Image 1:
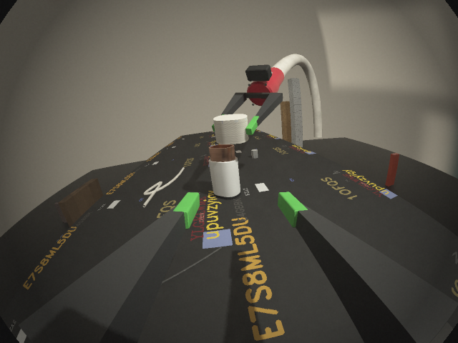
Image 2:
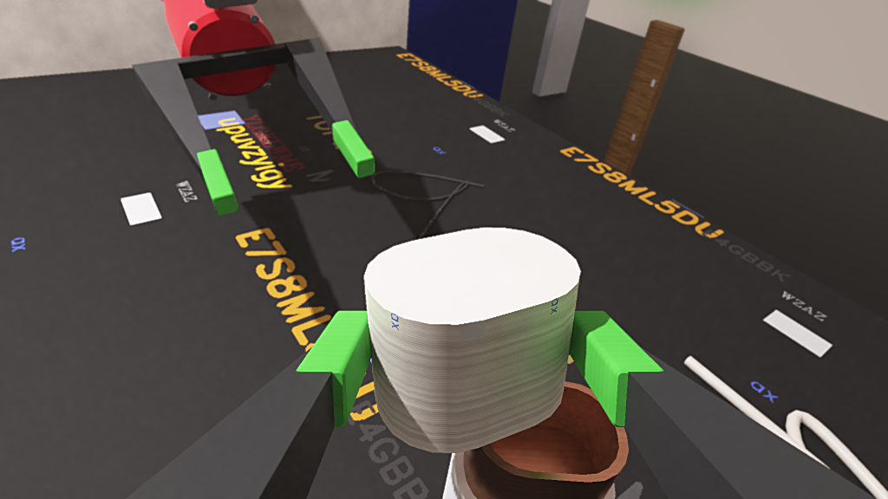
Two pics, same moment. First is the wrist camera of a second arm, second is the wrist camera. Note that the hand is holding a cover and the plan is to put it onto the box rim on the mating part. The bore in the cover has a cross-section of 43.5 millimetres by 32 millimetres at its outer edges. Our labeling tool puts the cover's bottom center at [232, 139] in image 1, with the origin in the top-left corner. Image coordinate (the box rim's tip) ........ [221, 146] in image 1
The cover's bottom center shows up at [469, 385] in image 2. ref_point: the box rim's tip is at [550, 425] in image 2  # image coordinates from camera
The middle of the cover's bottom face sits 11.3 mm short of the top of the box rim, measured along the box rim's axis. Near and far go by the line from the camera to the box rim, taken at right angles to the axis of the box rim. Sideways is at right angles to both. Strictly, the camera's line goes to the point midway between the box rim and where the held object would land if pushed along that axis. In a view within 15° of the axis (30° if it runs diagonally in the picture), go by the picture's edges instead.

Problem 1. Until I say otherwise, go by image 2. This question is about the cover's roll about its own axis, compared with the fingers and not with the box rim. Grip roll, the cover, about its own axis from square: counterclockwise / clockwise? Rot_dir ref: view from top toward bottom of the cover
counterclockwise
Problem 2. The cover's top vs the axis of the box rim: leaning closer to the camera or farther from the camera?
farther
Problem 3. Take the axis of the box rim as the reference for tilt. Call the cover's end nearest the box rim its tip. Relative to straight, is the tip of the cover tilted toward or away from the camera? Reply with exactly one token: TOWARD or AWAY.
TOWARD
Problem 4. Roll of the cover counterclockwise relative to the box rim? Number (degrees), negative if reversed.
+25.1
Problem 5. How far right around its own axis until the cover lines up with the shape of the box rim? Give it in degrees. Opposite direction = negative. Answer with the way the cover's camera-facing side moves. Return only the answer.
-25.1
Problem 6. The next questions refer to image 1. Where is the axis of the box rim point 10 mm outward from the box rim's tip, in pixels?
[220, 140]
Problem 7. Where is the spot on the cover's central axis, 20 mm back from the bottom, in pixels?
[231, 126]
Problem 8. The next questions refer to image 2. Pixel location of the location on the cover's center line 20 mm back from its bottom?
[471, 321]
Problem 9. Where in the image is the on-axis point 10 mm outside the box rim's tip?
[559, 403]
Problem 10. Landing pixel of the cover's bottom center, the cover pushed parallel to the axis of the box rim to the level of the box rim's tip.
[464, 411]
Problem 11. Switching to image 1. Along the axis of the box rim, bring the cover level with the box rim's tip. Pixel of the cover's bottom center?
[233, 146]
